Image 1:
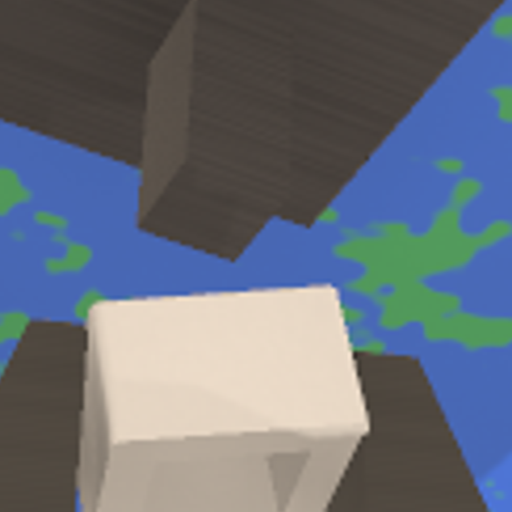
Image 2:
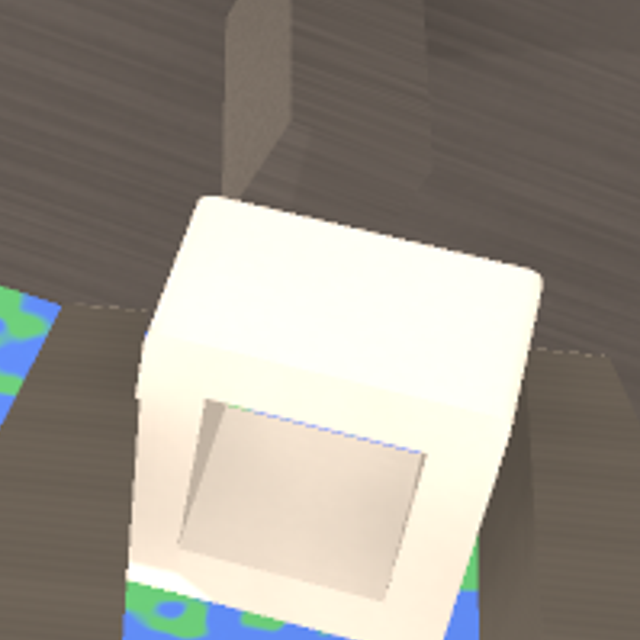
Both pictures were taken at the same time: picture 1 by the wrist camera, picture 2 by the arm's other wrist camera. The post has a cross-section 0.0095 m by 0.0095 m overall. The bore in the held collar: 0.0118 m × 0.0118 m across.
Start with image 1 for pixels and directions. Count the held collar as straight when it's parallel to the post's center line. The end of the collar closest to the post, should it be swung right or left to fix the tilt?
It should be swung right.
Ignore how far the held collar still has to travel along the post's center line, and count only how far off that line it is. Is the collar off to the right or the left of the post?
It's off to the left.
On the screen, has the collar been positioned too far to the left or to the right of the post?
It has been positioned too far to the left.
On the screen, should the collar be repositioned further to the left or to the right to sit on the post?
It should be repositioned further to the right.
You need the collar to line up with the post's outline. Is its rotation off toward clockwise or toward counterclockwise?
It's off toward counterclockwise.
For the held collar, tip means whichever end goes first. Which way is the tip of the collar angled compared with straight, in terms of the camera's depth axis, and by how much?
Toward the camera, 6°
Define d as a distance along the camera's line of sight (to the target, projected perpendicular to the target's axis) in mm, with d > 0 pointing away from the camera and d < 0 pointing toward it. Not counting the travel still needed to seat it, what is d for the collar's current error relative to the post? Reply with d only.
1.2
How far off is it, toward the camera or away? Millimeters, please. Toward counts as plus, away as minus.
-1.2 mm
